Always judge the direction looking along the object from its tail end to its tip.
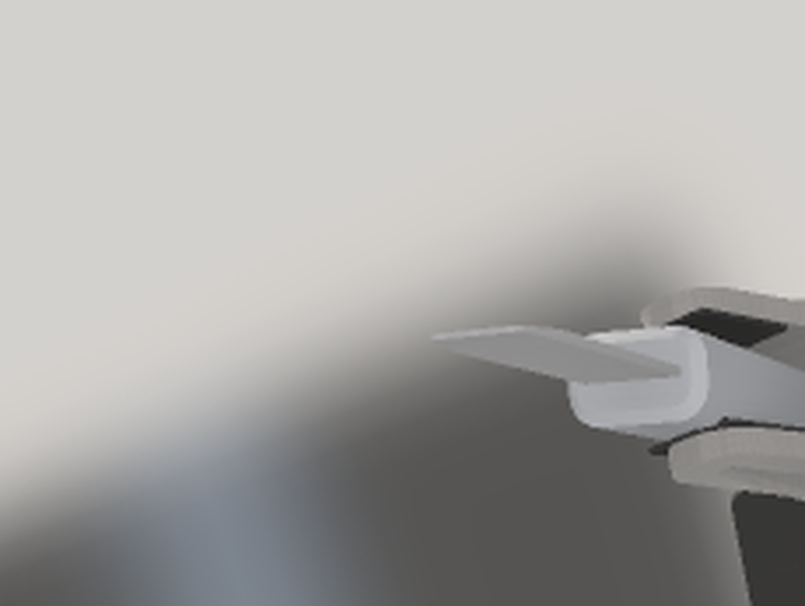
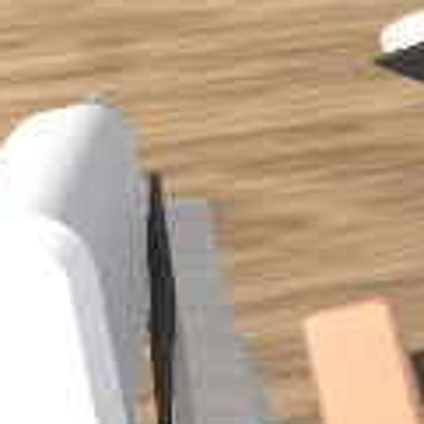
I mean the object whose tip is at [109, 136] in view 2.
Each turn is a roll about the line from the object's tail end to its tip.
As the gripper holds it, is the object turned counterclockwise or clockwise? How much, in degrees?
counterclockwise, 11.4°

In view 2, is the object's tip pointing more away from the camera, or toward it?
away

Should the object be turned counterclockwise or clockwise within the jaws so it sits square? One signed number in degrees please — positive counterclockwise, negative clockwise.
-11.4
